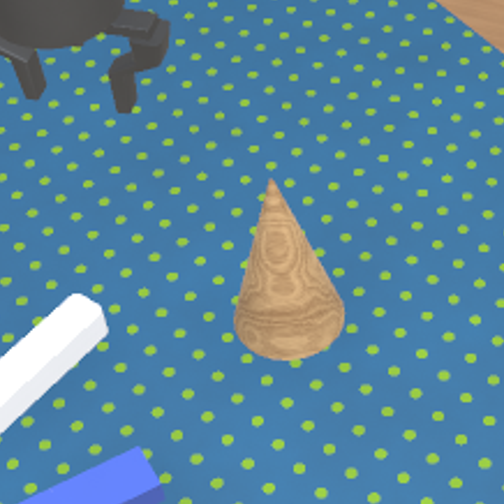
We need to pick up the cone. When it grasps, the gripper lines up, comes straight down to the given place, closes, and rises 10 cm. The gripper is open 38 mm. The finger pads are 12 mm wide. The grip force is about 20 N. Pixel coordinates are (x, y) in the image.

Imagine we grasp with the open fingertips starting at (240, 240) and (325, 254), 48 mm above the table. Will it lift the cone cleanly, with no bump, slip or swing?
Yes.
